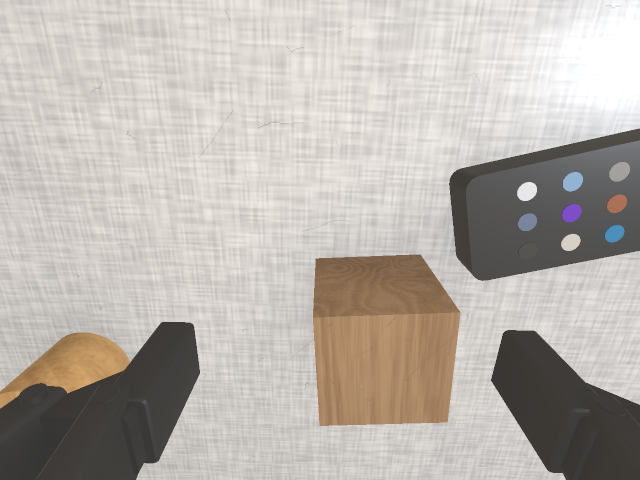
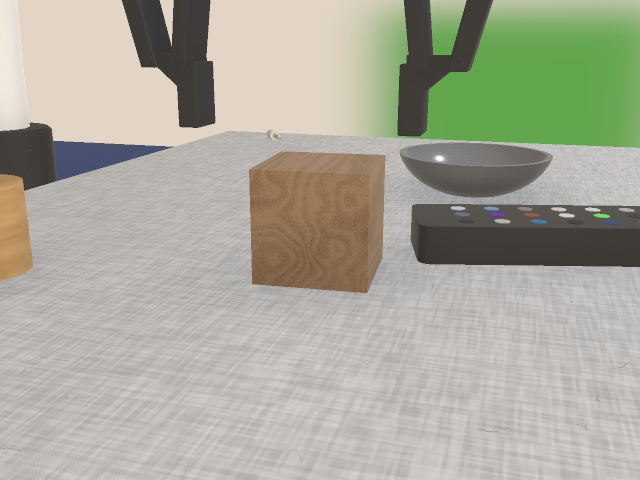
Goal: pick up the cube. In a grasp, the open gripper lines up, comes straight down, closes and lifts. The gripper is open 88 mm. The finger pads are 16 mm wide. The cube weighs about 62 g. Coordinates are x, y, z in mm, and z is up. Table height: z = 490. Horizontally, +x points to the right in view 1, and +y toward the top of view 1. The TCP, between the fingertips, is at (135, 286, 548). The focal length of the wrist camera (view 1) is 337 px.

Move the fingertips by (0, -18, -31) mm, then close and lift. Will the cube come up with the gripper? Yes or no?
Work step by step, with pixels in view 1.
Open fingertips: (230, 335) and (450, 340)
Their height above the table: 27 mm
Way in: clear.
The fingers overlap it by 20 mm from their tips.
Width at the pads: 46 mm
Once gripped, the pads press on it head-on.
Weight: about 62 g
Center of mass: (374, 331), 1 mm horizontally from the middle of where it's gripped
The pads can hold that.
Answer: Yes

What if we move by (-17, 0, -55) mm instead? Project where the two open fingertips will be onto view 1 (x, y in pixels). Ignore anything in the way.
(203, 268) and (400, 273)
